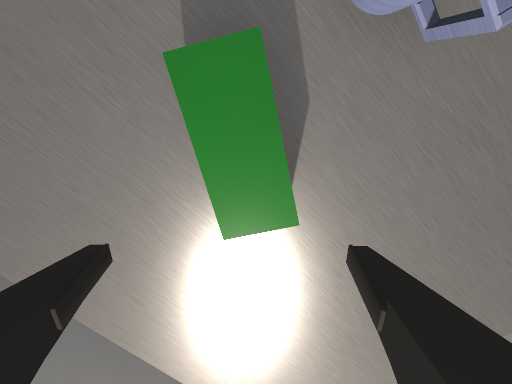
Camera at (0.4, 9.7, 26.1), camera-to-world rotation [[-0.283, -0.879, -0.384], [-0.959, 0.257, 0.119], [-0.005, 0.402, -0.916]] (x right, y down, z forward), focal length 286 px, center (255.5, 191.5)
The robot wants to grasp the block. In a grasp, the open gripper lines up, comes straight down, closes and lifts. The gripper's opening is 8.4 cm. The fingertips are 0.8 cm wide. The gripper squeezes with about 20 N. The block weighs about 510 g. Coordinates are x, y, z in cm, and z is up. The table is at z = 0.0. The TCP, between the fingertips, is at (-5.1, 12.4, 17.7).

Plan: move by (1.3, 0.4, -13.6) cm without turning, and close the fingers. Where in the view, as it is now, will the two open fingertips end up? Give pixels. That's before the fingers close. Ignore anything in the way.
(181, 135) and (289, 135)

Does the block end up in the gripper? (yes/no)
yes

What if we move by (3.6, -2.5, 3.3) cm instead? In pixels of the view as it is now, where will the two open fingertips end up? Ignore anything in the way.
(61, 173) and (496, 175)
